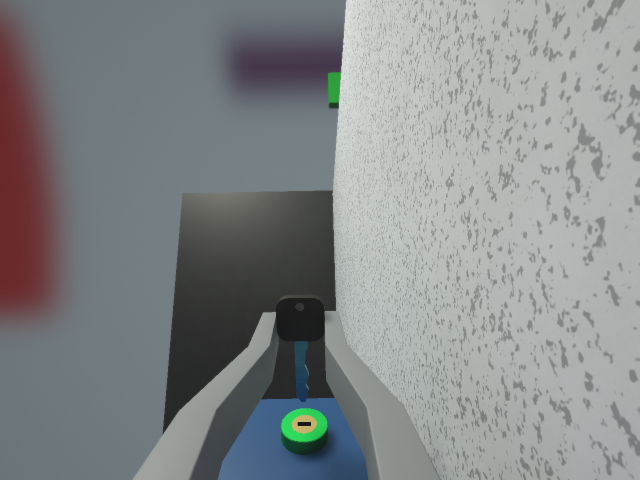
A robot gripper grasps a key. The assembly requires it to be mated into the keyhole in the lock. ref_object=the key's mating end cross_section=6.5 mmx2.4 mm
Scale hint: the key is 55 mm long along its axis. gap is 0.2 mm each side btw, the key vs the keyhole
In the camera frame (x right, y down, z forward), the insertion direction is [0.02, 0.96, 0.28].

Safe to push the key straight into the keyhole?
Yes. It's lined up and straight, so push it straight in.
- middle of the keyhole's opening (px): [304, 424]
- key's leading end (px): [303, 400]
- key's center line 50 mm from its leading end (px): [300, 307]
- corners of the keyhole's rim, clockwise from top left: [297, 422], [311, 421], [311, 425], [297, 426]
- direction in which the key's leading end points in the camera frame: [0.02, 0.96, 0.28]
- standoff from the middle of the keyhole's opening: 14.1 mm
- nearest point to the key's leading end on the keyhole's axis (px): [303, 400]
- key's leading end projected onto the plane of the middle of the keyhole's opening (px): [304, 424]
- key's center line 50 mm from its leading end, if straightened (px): [300, 307]
